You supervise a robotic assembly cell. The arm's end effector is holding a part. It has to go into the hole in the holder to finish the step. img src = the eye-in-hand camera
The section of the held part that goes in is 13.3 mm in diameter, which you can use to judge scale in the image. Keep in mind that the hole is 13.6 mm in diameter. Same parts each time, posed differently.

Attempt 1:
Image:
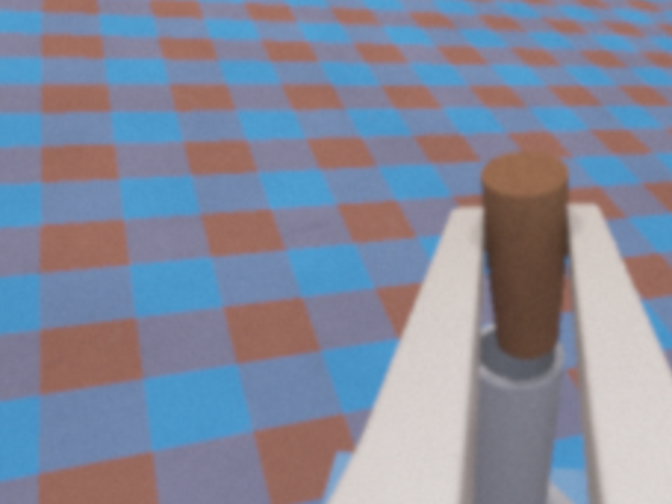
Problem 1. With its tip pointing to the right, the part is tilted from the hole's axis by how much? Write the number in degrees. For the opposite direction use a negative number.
+6
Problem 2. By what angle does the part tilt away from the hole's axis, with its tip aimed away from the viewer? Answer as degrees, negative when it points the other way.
+1
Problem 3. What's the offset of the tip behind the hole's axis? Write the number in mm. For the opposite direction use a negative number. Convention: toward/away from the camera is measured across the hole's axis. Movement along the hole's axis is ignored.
+0.8
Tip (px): (527, 336)

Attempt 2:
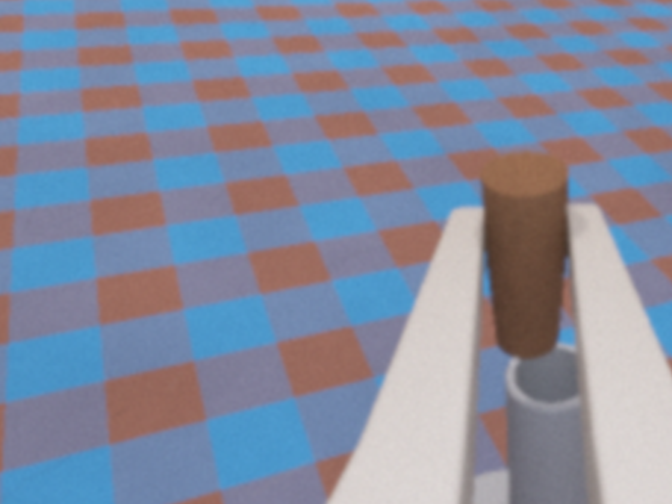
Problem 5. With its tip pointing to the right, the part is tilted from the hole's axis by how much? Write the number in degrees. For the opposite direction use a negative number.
0
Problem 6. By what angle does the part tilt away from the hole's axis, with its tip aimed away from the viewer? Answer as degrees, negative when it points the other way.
0
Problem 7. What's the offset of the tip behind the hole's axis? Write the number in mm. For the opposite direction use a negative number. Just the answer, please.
-2.3
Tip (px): (527, 336)

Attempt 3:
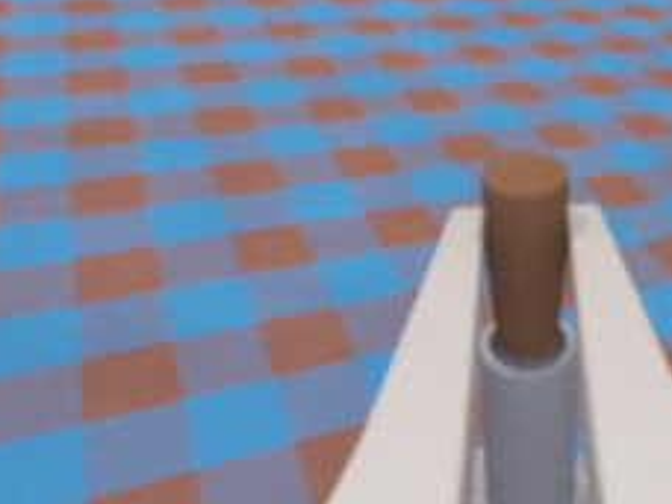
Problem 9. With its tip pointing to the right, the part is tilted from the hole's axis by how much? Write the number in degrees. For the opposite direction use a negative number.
0
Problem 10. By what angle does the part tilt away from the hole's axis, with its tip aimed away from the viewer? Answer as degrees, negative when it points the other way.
0
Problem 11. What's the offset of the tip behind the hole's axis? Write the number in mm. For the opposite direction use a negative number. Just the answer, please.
0.0
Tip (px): (527, 336)

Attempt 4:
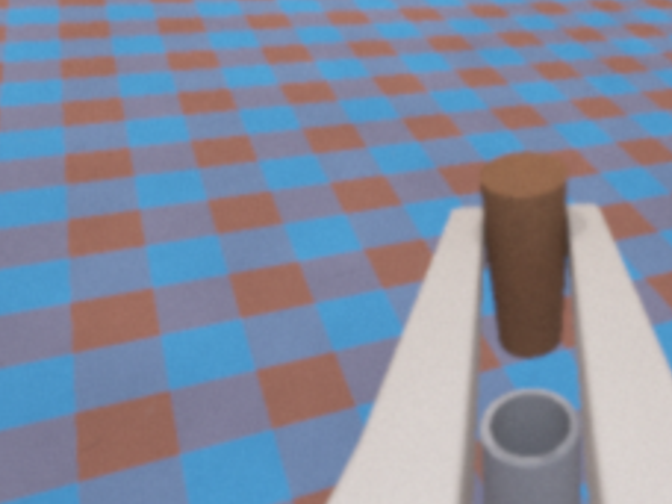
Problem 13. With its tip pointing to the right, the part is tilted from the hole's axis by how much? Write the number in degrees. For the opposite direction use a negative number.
+1
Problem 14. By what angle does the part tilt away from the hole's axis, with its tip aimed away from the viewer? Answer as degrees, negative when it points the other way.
0
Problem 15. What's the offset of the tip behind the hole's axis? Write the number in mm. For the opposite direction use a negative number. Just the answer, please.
+7.4
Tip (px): (530, 336)

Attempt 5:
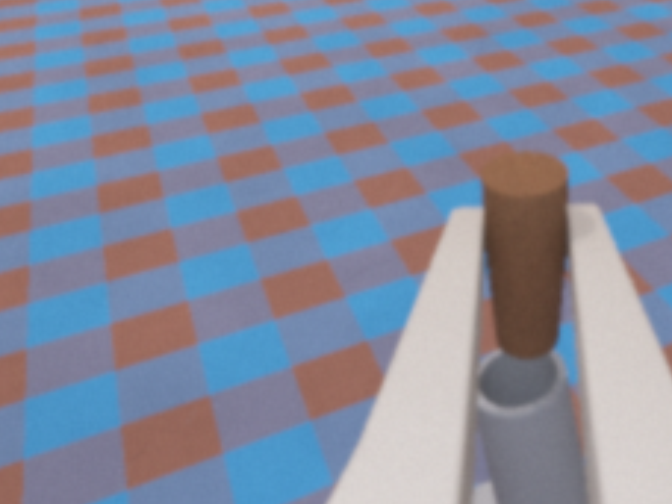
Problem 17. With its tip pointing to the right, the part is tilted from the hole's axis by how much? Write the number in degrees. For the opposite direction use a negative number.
-8
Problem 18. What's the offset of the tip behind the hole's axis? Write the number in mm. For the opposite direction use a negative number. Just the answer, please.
+2.9
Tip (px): (527, 336)

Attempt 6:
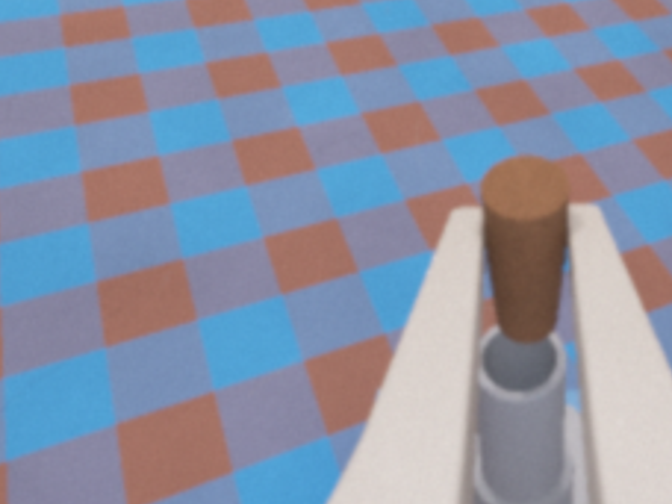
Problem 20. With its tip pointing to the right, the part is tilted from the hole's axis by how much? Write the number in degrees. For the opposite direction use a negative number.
0
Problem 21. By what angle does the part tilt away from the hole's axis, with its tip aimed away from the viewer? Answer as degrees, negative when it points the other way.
0
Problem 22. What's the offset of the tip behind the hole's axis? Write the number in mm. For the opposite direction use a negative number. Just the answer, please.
+2.2
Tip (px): (527, 317)

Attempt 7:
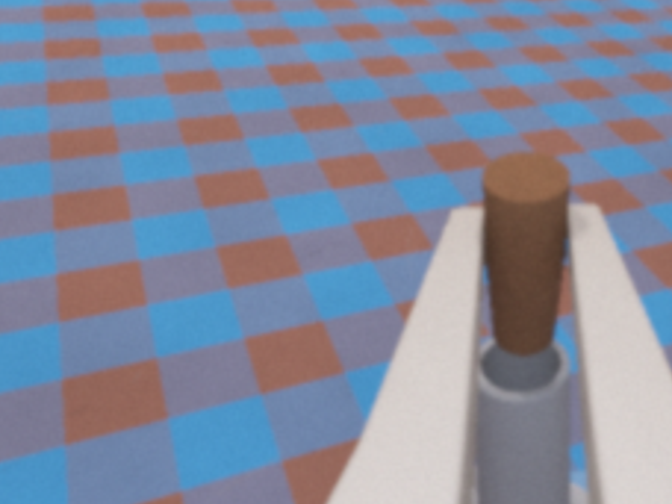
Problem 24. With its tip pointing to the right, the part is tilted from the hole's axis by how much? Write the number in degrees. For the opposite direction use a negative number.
-2
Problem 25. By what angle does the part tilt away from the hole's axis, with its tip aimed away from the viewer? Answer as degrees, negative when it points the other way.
+4
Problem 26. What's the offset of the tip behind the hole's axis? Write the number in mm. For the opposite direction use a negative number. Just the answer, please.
+4.5
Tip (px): (523, 332)
